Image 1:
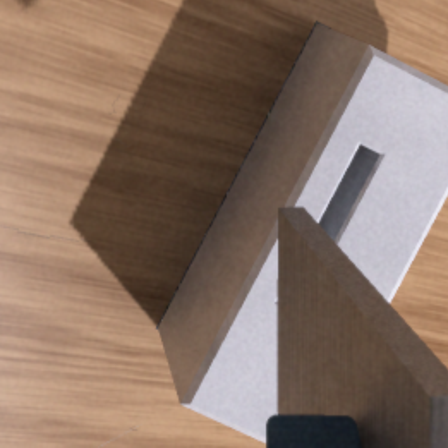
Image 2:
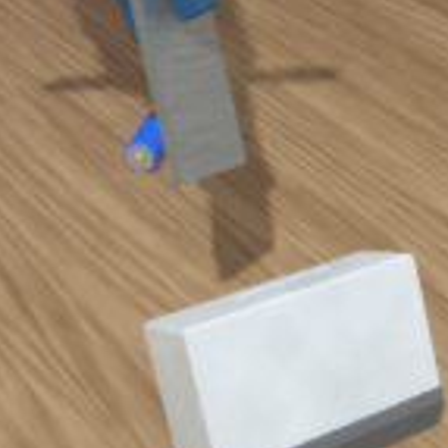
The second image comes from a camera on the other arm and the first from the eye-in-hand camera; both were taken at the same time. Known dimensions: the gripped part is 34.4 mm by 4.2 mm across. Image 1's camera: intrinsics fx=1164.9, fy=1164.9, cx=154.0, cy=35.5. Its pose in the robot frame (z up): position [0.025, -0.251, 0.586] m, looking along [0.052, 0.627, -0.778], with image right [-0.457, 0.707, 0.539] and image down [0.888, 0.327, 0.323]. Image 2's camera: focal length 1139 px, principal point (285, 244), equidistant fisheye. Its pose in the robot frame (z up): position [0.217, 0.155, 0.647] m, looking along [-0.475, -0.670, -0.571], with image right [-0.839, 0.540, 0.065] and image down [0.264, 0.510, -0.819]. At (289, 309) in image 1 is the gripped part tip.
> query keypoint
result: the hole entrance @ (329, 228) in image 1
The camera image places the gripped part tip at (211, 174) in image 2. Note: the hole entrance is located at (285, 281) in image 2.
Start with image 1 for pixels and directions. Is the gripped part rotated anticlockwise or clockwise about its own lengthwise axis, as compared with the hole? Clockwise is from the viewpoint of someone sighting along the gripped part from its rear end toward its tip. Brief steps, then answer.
Across its tip, its midline runs from (277, 310) to (302, 309)
Matched to the hole, that would run from (278, 304) to (300, 314)
So it's rolled about 28° anticlockwise
Final answer: Anticlockwise
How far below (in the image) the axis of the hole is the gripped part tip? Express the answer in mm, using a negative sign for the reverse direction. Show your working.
Tip at (289, 309), hole at (329, 228)
Gap along the axis ≈ 36.5 mm
Pushed straight in, it lands at (249, 245)
Its miss has a component of 14.5 px toward the bottom of the picture
Scale that way ≈ 5.0 px/mm
Offset = 14.5 / 5.0 = 2.9 mm
Final answer: 2.9
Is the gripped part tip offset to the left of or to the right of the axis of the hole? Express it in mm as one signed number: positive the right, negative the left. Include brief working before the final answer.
Tip at (289, 309), hole at (329, 228)
Gap along the axis ≈ 36.5 mm
Pushed straight in, it lands at (249, 245)
Its miss has a component of 80.2 px to the left
Scale that way ≈ 5.04 px/mm
Offset = 80.2 / 5.04 = 15.9 mm
Final answer: -15.9
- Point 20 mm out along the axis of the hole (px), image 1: (357, 259)
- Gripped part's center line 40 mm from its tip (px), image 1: (356, 415)
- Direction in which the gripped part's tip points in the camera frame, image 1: [-0.10, -0.11, 0.99]
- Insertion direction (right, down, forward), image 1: [-0.10, -0.11, 0.99]
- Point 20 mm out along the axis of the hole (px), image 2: (270, 218)
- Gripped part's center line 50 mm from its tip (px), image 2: (174, 15)
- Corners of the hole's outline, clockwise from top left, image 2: (232, 297), (328, 265), (336, 266), (239, 298)
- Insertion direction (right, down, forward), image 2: [0.22, 0.96, 0.15]
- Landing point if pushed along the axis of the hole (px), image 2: (238, 288)
